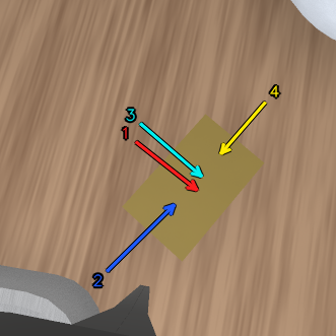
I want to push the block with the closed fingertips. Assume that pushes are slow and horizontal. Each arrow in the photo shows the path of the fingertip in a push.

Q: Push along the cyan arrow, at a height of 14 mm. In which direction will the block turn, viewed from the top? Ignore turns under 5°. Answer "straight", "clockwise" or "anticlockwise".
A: clockwise
